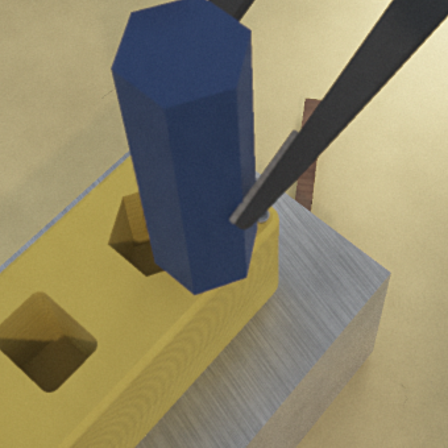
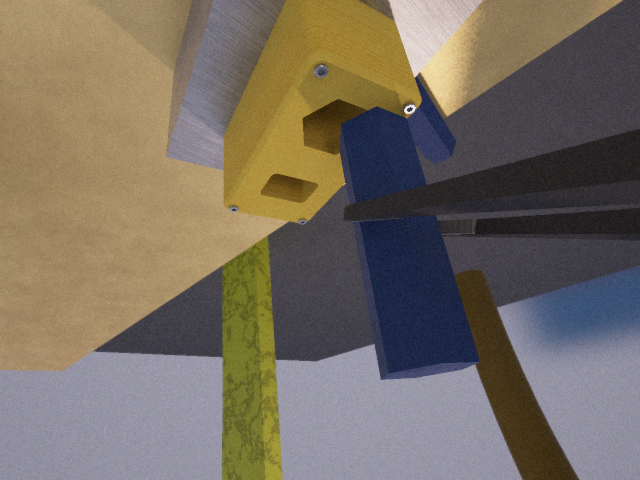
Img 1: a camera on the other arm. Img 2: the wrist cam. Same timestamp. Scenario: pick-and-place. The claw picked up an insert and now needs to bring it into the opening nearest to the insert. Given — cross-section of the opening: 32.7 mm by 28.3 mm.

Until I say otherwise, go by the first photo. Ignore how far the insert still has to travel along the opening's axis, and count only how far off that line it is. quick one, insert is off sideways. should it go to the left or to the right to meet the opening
to the left
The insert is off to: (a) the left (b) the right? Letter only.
b
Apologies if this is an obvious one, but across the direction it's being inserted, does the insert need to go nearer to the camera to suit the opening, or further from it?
further
